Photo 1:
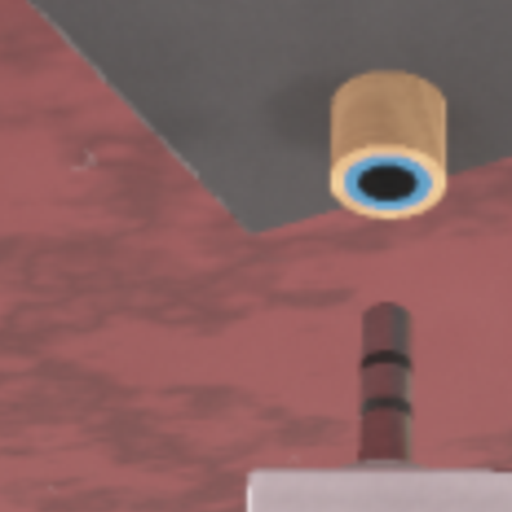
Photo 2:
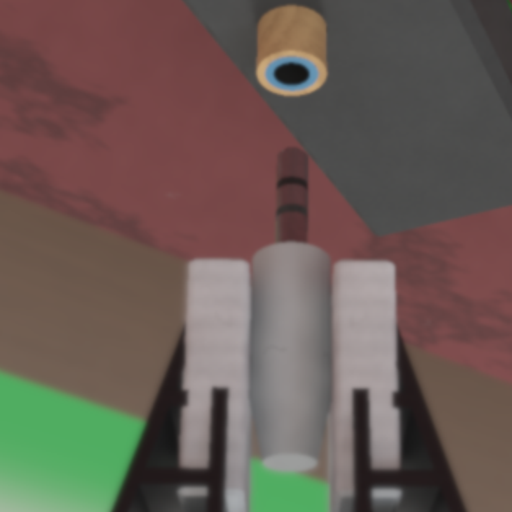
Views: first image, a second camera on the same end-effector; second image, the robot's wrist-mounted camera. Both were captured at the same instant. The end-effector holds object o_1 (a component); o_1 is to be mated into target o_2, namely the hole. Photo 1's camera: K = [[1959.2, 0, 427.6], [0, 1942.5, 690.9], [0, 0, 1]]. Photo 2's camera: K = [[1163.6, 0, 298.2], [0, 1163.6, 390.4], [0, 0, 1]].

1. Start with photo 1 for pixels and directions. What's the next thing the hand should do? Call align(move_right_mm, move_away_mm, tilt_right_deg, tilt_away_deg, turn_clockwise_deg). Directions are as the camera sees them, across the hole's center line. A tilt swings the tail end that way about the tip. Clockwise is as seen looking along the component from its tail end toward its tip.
align(-0.1, 0.2, 0, 0, 0)
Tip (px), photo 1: (387, 312)
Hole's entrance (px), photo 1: (387, 182)
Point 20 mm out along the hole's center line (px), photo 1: (383, 427)
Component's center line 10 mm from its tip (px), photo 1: (385, 439)
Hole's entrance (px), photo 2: (291, 73)
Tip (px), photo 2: (292, 153)
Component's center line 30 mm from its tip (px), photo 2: (290, 399)
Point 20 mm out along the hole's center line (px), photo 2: (290, 222)
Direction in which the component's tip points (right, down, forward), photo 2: [0.00, -0.92, 0.39]
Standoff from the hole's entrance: 11.0 mm
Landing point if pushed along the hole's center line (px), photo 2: (293, 74)
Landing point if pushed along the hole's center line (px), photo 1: (389, 181)
